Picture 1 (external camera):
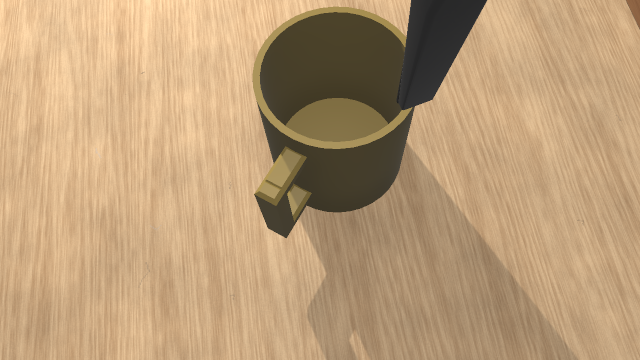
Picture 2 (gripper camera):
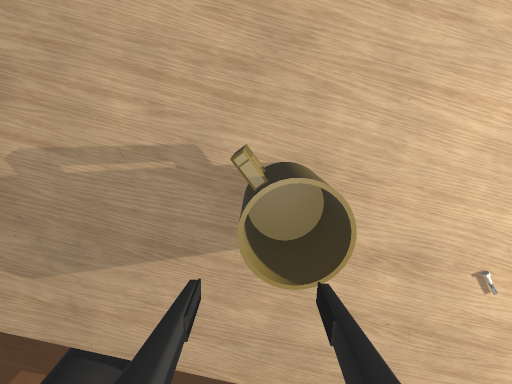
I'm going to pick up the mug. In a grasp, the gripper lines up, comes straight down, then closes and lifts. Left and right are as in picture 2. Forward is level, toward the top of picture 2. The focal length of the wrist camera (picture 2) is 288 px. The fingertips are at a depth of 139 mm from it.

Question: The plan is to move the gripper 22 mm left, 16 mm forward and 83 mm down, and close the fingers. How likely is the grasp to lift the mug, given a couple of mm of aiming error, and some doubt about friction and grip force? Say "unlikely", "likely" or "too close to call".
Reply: likely

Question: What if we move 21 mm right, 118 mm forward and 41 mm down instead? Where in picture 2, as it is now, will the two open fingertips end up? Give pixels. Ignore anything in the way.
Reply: [245, 46] and [350, 50]

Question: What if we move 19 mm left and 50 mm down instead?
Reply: [186, 246] and [272, 249]

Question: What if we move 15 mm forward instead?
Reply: [199, 259] and [318, 263]

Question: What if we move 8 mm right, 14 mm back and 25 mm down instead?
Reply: [224, 287] and [321, 290]

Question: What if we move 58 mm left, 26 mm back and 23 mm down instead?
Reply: [111, 306] and [207, 309]

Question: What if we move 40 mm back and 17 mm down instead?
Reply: [209, 335] and [307, 338]

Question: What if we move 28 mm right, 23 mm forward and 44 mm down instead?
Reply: [258, 215] and [349, 218]

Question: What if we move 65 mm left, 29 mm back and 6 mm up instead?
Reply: [67, 348] and [182, 352]
